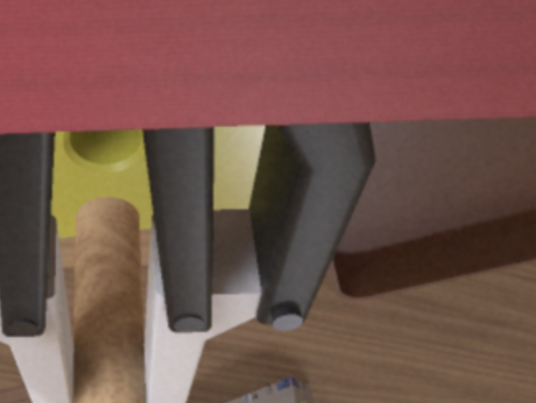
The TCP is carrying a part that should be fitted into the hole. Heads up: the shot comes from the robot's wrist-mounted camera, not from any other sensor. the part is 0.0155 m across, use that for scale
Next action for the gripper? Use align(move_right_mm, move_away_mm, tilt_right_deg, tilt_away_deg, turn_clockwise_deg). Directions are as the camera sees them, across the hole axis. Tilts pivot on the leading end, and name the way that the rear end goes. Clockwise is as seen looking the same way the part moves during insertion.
align(-0.1, 0.9, 1, 0, 0)
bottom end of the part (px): [107, 218]
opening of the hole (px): [105, 142]
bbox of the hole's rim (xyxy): [69, 113, 142, 168]
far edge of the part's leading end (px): [108, 239]
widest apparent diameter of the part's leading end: 64 px
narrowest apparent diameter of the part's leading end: 42 px
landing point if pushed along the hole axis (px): [105, 139]
